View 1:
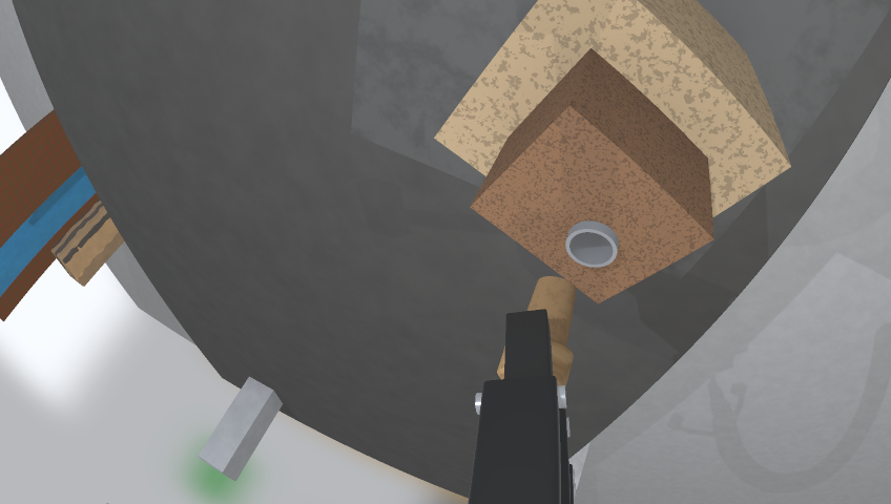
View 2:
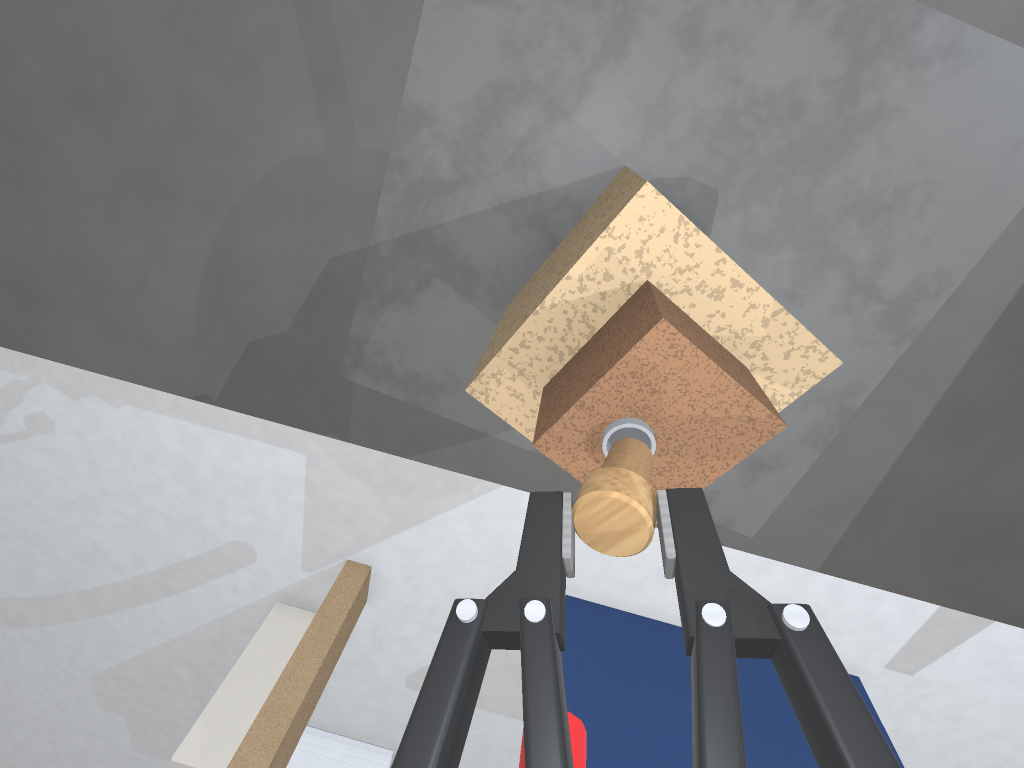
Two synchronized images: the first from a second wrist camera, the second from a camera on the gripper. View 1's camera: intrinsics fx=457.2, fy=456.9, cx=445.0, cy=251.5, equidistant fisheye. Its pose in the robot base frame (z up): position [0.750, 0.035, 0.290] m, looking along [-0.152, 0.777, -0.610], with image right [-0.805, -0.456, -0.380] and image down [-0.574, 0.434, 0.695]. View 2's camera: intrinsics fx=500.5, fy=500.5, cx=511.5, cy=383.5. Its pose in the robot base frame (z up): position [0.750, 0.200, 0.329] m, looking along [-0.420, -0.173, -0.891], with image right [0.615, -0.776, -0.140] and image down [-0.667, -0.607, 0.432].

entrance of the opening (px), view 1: (591, 248)
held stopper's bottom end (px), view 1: (556, 286)
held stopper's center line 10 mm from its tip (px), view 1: (549, 314)
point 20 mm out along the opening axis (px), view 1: (579, 293)
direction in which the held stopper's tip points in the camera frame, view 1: [0.33, -0.83, 0.45]
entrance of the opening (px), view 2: (628, 446)
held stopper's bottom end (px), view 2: (630, 456)
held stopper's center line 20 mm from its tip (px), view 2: (619, 496)
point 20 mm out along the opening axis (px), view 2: (633, 481)
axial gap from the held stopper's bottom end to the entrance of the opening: 18 mm
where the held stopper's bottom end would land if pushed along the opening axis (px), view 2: (627, 426)
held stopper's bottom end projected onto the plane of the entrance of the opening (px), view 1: (568, 247)
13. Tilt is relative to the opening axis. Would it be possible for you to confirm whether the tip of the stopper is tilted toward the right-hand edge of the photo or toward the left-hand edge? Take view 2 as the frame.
It is tilted toward the right-hand edge.
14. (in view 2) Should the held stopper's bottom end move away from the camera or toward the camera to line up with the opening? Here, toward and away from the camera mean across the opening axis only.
away
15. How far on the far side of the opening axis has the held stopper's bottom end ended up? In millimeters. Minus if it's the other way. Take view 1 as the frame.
2
